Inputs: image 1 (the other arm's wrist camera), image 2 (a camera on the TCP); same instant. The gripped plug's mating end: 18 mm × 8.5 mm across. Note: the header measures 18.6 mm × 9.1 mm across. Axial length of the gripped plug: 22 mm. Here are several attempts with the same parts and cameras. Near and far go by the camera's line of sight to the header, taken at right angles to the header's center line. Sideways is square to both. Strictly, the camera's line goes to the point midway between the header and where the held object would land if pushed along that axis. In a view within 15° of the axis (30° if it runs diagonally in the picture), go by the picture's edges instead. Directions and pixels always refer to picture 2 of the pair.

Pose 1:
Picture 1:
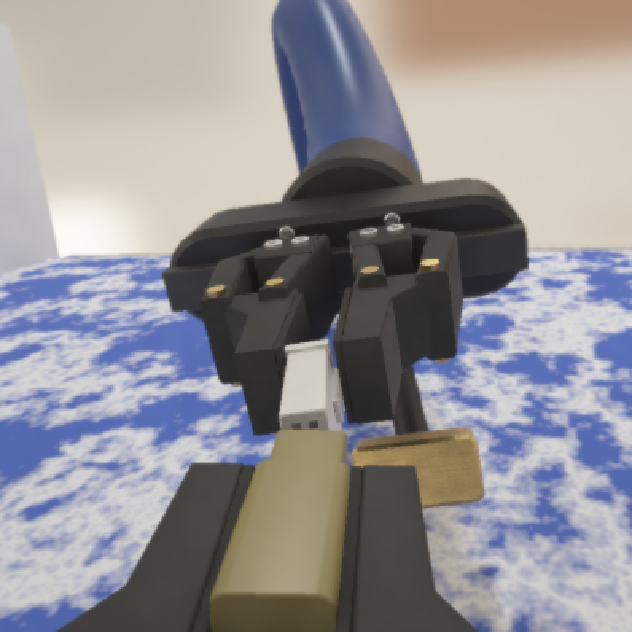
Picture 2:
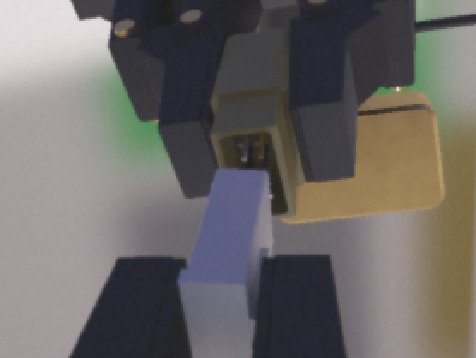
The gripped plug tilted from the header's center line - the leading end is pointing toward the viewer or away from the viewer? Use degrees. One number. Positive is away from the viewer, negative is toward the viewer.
-6
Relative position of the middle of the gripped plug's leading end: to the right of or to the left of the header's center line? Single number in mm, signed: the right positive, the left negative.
-0.8
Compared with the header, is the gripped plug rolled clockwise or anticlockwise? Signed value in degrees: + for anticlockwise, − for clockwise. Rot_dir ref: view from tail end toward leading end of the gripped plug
-8
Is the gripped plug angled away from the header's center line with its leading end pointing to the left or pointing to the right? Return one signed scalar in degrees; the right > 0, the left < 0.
4
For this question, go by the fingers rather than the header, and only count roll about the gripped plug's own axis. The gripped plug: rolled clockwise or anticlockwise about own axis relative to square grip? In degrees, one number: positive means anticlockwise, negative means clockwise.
0
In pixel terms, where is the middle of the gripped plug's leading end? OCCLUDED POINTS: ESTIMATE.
(246, 207)
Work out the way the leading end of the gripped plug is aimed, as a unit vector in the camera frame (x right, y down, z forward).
[0.07, -0.53, 0.84]
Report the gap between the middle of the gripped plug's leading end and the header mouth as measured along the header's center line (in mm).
6.1

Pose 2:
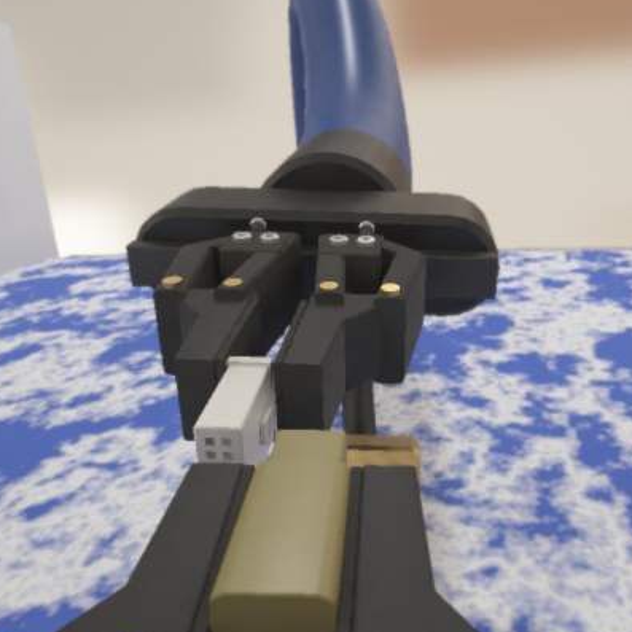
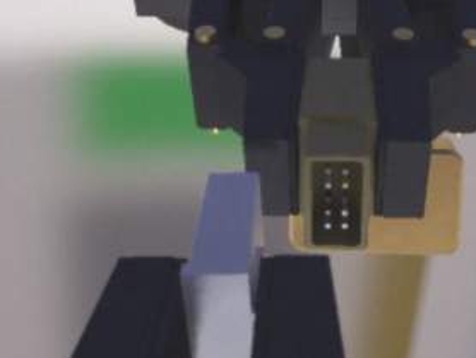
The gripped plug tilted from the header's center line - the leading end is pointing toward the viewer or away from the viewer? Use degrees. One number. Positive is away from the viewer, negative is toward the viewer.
-2
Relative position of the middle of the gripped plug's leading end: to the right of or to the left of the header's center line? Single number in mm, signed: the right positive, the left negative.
-16.9
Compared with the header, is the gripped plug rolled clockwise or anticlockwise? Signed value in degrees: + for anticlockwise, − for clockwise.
0
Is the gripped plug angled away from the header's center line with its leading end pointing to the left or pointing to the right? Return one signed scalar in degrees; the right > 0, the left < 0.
-2
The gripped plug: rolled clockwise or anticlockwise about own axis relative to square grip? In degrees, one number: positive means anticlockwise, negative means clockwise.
0
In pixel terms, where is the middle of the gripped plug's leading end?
(237, 213)
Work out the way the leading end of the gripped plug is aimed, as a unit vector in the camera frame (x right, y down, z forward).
[-0.02, -0.46, 0.89]
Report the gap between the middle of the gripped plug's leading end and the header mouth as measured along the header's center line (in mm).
3.2

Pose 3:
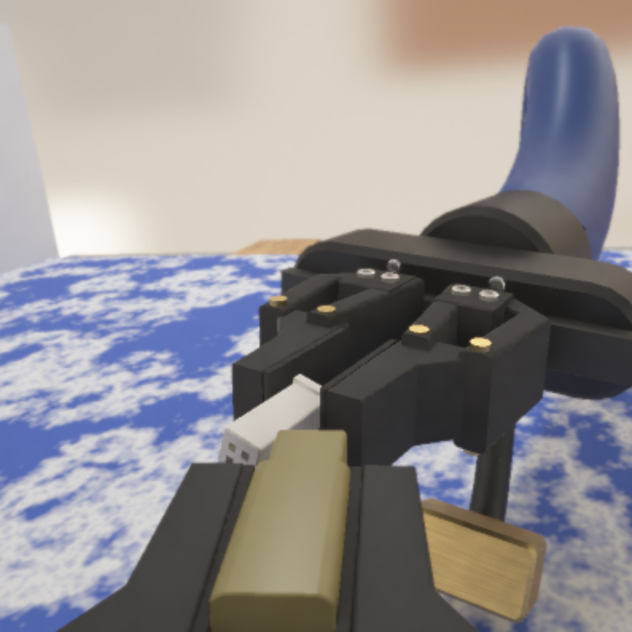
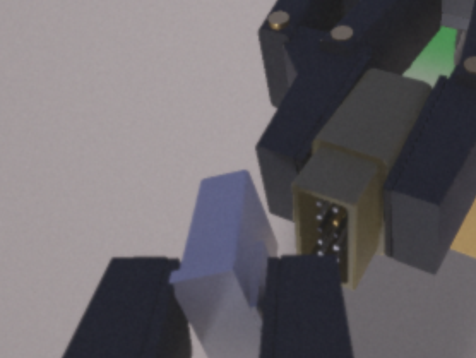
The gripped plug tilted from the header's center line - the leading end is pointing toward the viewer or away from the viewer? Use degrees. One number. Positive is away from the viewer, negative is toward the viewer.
17
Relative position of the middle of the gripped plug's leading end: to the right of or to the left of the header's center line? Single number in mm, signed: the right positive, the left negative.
-13.9
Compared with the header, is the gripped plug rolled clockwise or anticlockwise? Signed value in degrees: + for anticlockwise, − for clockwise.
15
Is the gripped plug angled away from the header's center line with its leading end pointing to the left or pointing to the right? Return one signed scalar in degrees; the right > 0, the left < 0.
-22
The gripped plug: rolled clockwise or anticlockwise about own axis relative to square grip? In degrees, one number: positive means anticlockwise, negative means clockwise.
15
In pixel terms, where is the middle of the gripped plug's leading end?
(240, 213)
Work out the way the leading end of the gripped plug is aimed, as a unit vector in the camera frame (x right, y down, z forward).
[-0.02, -0.46, 0.89]
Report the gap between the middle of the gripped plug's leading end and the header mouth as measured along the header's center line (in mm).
2.3

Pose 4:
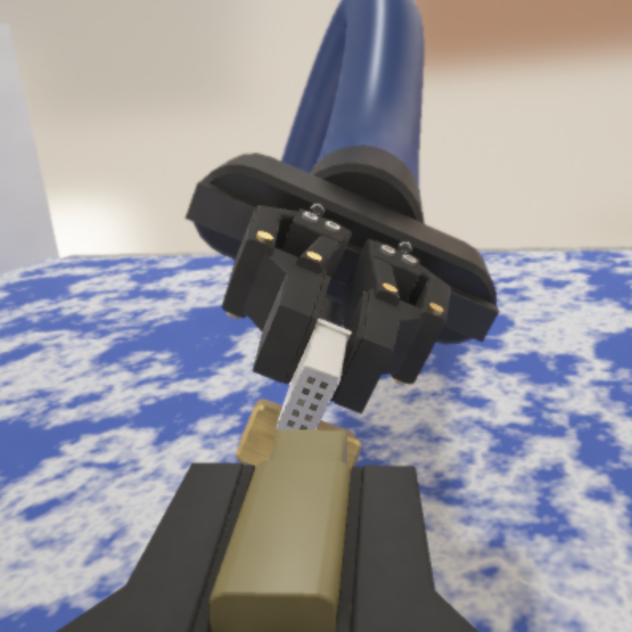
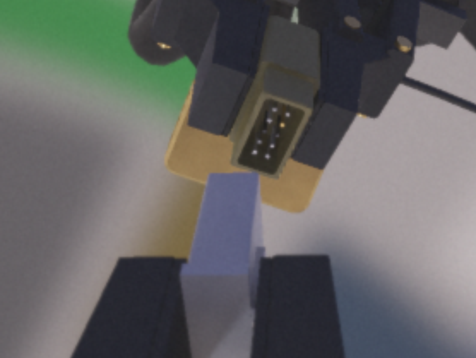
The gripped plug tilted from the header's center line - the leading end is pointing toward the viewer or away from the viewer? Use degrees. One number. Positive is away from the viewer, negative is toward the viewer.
0
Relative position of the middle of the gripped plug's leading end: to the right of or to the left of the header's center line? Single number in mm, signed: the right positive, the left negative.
-4.5
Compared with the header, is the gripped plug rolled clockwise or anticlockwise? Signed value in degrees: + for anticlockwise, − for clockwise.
23
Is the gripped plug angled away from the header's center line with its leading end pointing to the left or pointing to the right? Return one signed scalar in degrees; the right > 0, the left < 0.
0
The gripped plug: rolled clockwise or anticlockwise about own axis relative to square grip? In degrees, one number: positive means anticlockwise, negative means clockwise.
0
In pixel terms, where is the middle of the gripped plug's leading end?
(237, 213)
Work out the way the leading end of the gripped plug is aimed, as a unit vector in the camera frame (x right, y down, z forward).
[-0.02, -0.46, 0.89]
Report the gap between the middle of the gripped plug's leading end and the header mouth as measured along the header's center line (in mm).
28.9

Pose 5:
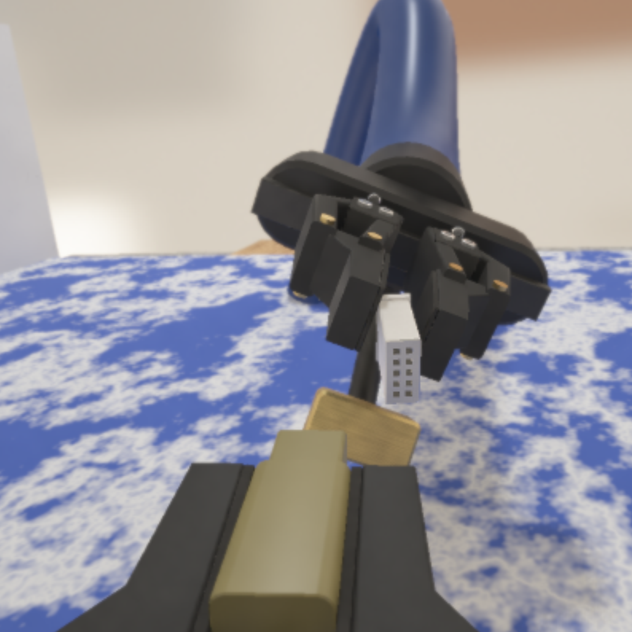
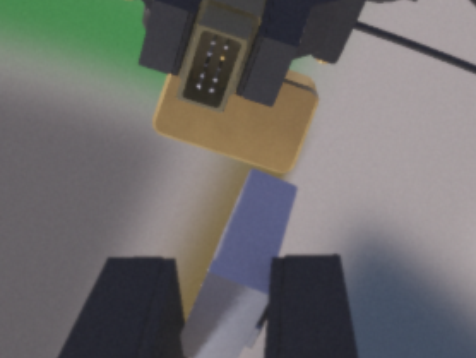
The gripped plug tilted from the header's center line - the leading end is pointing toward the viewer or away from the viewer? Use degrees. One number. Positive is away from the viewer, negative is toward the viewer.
-3
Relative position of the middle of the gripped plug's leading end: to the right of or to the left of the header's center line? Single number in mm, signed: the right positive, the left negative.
15.7
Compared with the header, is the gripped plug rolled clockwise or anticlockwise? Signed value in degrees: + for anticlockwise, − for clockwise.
-1
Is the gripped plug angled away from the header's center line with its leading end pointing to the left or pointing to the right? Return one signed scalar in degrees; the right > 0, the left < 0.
7
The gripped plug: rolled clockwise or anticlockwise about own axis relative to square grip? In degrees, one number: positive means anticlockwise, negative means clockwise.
-21
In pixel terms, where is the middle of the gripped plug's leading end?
(259, 212)
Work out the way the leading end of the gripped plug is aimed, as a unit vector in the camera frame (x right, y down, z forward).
[0.15, -0.48, 0.87]
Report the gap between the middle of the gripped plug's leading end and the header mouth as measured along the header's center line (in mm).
40.7

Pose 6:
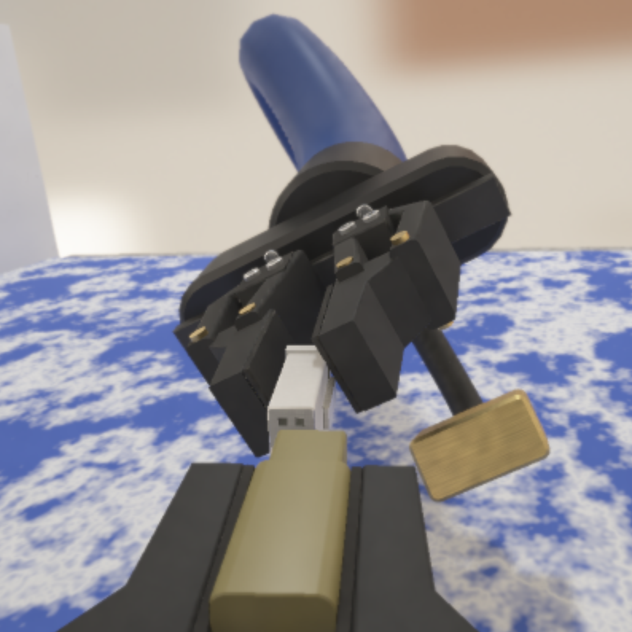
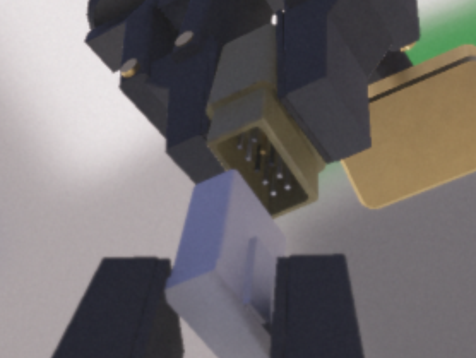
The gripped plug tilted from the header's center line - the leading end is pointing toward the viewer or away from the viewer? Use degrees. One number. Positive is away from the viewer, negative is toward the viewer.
0
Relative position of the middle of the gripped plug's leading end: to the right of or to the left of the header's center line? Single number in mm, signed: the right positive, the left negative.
-3.0
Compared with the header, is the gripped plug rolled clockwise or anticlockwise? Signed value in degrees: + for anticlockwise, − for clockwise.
0
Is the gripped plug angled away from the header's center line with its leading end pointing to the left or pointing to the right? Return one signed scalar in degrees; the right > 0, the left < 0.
0
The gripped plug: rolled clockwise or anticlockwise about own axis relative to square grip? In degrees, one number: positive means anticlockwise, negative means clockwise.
27
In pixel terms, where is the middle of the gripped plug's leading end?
(241, 213)
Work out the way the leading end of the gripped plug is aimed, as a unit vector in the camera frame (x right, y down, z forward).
[-0.02, -0.46, 0.89]
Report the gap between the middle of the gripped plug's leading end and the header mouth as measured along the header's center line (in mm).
6.5
